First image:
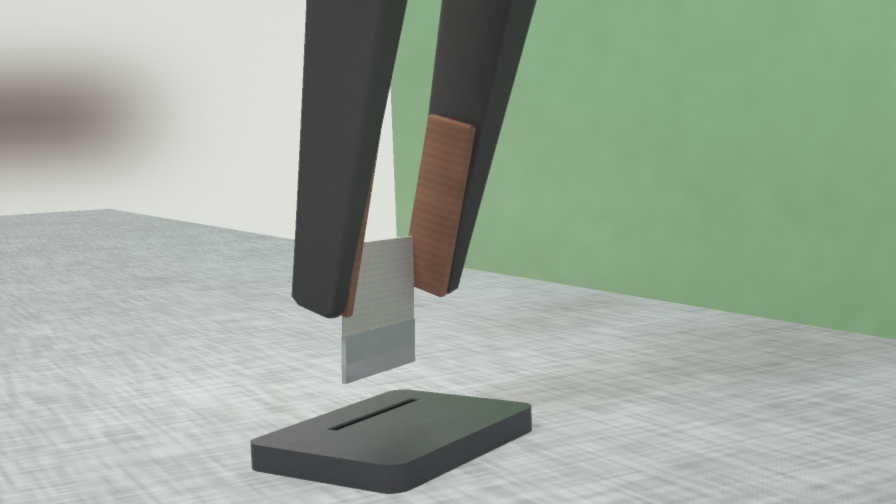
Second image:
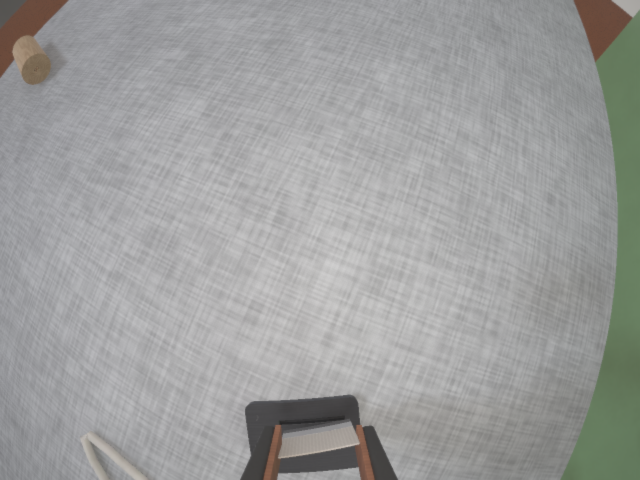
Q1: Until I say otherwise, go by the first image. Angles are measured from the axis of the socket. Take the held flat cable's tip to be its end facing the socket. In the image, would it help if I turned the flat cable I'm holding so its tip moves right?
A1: Yes

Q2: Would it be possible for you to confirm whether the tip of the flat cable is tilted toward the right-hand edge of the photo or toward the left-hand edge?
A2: It is tilted toward the left-hand edge.

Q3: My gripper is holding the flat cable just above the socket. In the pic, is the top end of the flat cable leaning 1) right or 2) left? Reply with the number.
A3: 1

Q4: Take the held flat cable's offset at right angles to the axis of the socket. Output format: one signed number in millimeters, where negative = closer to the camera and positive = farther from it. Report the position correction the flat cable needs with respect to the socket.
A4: -1.9

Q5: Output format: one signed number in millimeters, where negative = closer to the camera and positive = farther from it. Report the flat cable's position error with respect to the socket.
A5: 1.9

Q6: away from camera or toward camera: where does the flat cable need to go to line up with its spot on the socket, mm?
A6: toward camera, 1.9 mm

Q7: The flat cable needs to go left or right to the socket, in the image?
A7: Left
